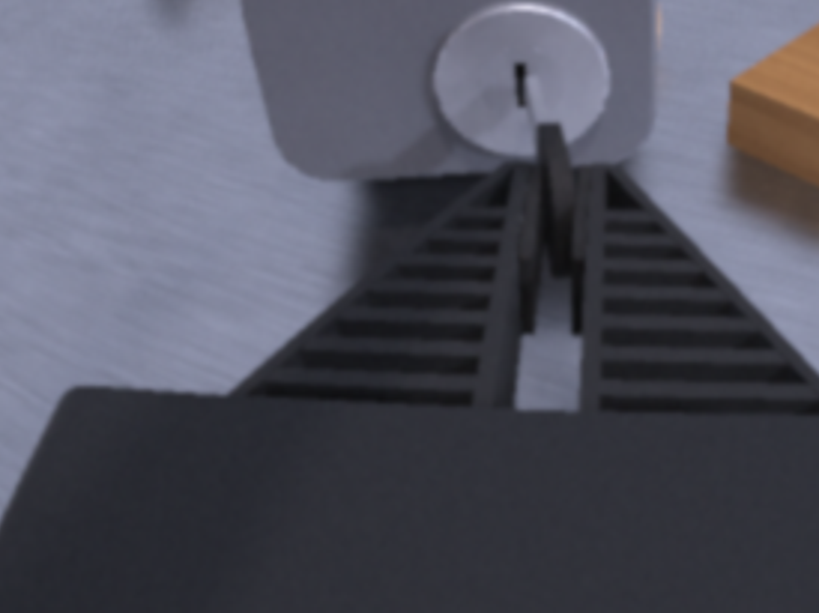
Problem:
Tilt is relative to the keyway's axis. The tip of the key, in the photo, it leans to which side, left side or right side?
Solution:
left
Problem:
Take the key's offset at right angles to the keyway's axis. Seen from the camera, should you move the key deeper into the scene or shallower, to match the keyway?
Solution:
Deeper
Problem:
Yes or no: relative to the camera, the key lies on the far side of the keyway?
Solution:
No
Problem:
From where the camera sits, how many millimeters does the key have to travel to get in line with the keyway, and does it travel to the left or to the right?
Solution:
1.5 mm, to the left
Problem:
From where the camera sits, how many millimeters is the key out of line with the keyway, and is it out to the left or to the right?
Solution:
1.5 mm, to the right
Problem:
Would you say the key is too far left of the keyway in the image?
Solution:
No
